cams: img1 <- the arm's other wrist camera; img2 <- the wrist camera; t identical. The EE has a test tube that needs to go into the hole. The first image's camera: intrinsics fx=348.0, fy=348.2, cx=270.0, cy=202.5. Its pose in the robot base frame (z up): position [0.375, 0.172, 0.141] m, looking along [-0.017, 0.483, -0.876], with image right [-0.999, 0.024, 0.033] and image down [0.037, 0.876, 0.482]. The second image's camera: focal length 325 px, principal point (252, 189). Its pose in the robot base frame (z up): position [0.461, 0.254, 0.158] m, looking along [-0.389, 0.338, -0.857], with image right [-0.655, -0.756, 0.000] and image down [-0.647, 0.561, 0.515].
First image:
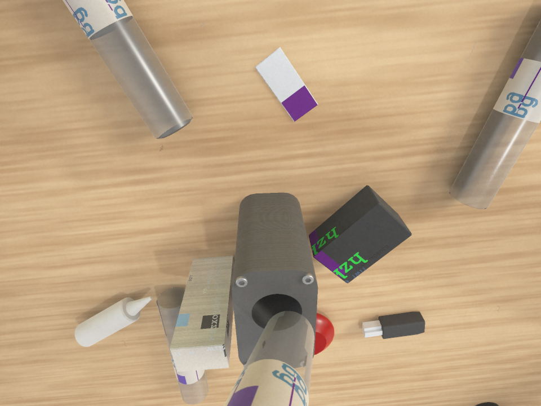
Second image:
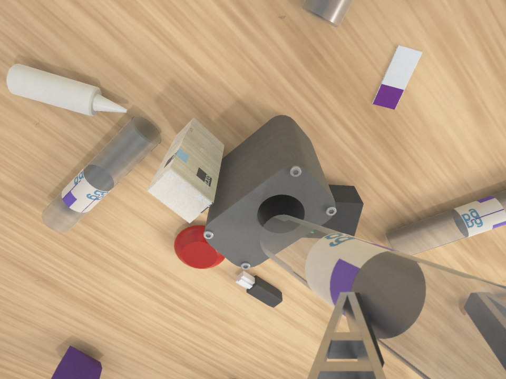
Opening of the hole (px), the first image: (276, 312)
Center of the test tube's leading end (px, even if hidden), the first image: (289, 335)
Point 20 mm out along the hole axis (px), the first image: (278, 344)
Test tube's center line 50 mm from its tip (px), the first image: (275, 383)
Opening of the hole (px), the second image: (281, 214)
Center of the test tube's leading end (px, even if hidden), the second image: (281, 237)
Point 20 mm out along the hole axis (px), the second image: (283, 237)
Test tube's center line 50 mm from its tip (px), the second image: (324, 260)
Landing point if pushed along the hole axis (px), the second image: (280, 225)
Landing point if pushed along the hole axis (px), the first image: (287, 319)

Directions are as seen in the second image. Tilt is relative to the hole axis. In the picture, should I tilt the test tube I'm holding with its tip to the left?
No

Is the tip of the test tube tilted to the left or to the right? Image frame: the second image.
The tip is tilted to the left.

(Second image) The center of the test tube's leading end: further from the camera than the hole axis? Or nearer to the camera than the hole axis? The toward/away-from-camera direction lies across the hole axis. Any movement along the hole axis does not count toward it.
Further

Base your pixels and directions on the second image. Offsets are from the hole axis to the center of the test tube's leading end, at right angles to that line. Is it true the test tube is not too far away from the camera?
No

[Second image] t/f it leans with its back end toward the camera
true

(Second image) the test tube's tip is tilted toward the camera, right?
no

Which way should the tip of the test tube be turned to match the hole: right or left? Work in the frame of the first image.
Left

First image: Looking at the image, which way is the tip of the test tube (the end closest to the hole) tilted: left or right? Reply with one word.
right

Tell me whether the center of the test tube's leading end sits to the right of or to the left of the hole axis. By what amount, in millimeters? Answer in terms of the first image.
Right, 5 mm

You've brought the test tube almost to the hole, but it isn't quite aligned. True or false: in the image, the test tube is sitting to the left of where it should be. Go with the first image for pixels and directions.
False
